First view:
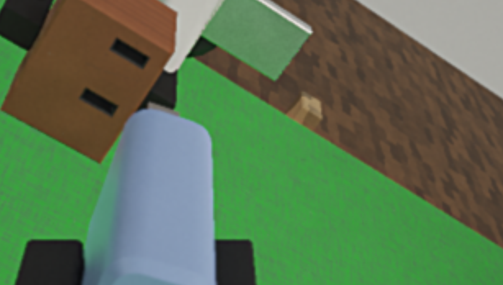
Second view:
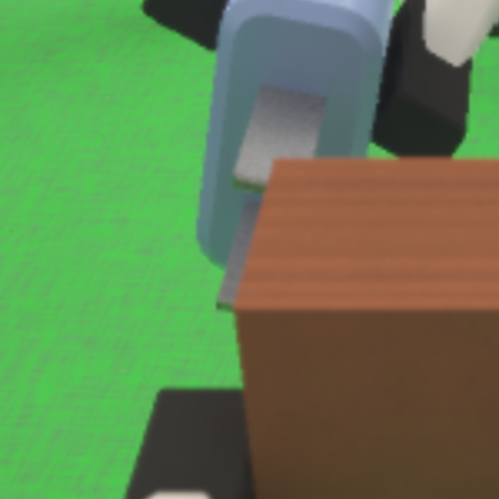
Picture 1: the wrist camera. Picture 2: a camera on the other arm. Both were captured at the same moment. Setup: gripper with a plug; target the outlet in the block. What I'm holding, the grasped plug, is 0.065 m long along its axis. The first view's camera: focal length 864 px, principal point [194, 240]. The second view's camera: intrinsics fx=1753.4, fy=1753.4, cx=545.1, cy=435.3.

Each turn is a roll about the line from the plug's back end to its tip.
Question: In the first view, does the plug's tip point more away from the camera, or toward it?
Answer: Away

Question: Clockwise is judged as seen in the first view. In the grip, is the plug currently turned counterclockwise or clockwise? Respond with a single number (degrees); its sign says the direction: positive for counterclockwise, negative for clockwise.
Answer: -20.4

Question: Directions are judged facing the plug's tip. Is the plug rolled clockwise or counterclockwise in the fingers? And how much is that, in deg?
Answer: Counterclockwise, 20.4°

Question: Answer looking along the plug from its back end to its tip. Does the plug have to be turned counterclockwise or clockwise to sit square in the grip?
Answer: Counterclockwise
